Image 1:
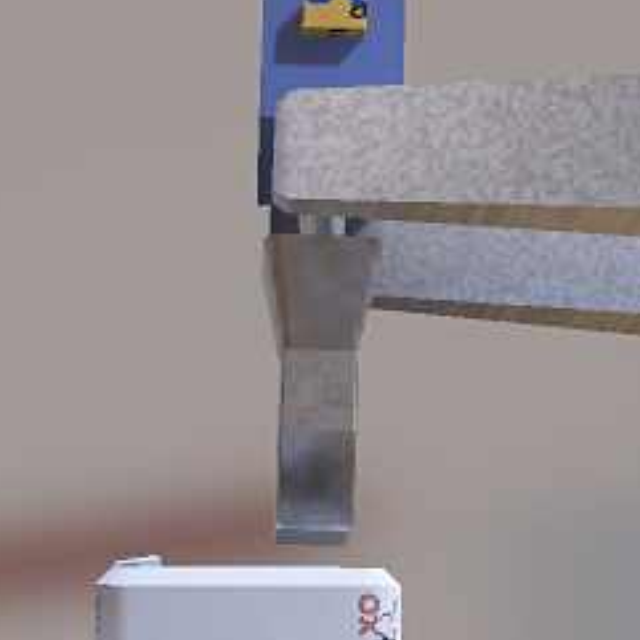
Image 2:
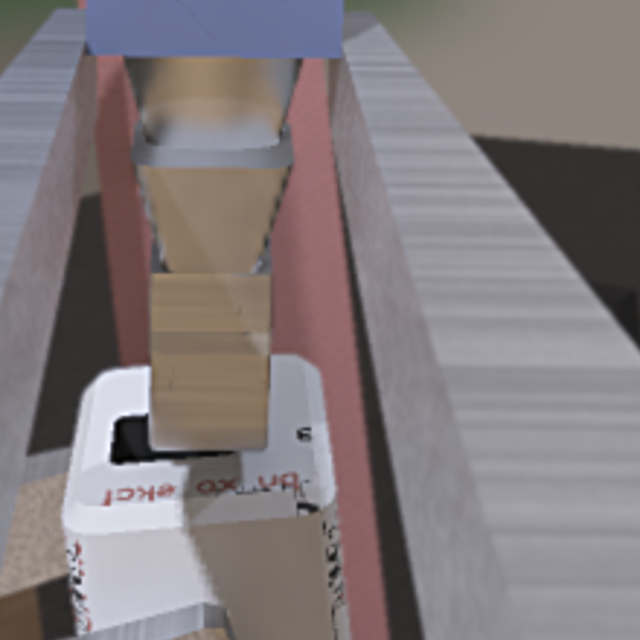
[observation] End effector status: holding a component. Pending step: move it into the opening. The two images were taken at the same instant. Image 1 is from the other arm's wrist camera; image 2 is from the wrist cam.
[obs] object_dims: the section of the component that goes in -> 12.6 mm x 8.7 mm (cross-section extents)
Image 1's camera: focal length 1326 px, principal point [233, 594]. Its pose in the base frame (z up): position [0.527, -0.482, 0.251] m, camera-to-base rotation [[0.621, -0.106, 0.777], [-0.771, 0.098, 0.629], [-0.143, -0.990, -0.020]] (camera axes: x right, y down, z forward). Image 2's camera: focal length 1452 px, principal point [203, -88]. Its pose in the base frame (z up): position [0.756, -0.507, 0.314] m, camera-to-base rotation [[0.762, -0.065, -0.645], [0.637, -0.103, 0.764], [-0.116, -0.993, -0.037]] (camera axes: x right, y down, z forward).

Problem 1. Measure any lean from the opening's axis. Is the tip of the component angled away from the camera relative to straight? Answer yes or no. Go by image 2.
yes
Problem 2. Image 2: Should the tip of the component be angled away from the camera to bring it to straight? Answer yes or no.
no
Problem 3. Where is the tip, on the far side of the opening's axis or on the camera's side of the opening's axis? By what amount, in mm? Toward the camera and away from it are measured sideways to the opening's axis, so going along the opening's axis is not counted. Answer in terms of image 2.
Camera's side, 6.0 mm
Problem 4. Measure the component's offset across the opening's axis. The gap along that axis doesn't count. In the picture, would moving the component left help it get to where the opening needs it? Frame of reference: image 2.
Yes
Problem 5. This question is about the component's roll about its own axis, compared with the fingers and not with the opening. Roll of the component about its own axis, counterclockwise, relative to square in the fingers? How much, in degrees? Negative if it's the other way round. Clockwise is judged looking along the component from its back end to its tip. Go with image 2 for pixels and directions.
0
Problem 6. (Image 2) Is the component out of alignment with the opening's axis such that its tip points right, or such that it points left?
Left
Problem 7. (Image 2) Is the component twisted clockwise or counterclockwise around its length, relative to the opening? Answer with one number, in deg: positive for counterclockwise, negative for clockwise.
0
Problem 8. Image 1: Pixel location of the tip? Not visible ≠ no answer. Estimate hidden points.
[311, 537]
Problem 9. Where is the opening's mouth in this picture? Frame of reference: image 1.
[263, 568]
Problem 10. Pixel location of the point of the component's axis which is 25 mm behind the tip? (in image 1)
[318, 326]
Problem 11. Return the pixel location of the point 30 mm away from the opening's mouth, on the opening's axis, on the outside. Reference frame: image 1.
[264, 299]
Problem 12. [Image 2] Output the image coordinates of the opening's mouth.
[174, 434]
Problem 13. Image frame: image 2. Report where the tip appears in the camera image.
[209, 428]
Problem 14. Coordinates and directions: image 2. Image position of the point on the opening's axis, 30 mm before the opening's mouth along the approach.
[143, 182]
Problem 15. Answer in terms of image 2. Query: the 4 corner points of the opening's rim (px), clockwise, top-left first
[114, 416], [236, 405], [237, 454], [107, 466]
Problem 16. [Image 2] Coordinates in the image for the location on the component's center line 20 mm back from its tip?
[211, 257]
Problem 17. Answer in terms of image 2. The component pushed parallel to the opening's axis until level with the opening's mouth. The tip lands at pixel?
[212, 459]
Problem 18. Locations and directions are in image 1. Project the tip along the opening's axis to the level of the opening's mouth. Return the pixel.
[311, 568]
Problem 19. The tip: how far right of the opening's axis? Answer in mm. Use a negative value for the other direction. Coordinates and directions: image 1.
5.5
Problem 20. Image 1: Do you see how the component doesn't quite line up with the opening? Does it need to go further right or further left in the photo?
It needs to go further left.
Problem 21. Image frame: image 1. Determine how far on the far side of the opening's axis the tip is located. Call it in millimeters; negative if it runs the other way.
4.6
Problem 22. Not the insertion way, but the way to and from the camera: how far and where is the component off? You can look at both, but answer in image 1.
4.6 mm too far from the camera
